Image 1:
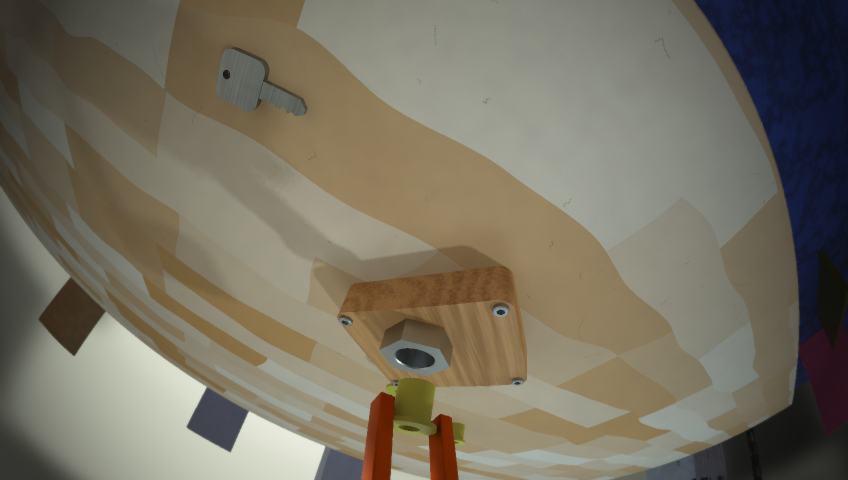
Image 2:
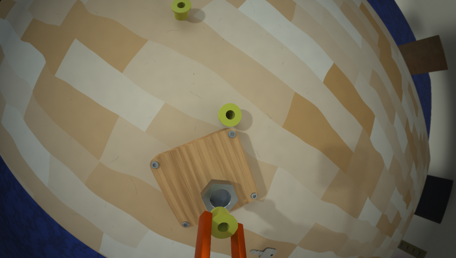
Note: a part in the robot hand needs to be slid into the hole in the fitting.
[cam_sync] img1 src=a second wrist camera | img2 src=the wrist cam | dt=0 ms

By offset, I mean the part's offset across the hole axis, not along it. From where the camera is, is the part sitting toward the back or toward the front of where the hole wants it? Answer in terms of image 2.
back
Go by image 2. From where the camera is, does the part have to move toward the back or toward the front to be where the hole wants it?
front
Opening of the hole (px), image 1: (414, 359)
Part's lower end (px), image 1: (417, 385)
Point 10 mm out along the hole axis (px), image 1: (410, 378)
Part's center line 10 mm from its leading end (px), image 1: (413, 407)
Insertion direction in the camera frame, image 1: [0.20, -0.64, 0.74]
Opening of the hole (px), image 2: (220, 199)
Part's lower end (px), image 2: (219, 214)
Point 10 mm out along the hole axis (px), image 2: (222, 204)
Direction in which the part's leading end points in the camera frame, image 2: [-0.17, -0.01, 0.99]
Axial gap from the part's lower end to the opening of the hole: 15.8 mm
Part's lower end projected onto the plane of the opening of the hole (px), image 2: (216, 206)
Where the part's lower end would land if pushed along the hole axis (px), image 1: (423, 353)
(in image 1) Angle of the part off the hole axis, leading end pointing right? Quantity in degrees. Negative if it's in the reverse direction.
-2
